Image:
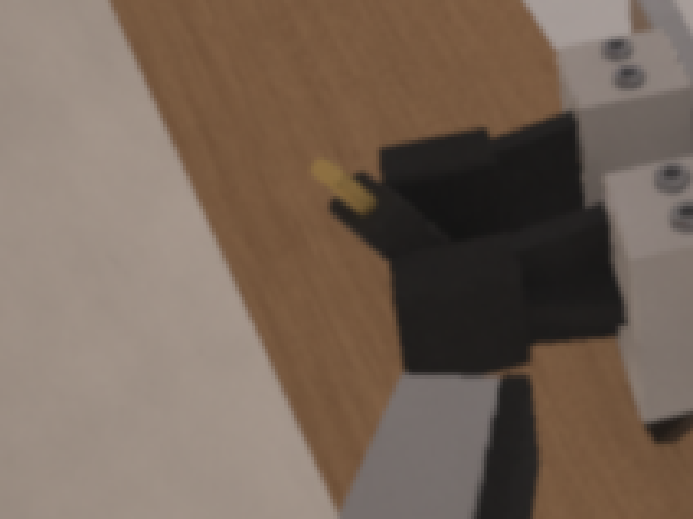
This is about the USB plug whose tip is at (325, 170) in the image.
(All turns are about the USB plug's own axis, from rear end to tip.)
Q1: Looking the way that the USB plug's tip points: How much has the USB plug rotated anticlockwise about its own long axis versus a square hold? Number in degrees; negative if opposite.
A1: -26
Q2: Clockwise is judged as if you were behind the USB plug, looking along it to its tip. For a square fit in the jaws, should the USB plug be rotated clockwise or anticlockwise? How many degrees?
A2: 26° anticlockwise
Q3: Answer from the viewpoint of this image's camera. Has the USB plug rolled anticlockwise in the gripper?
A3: yes
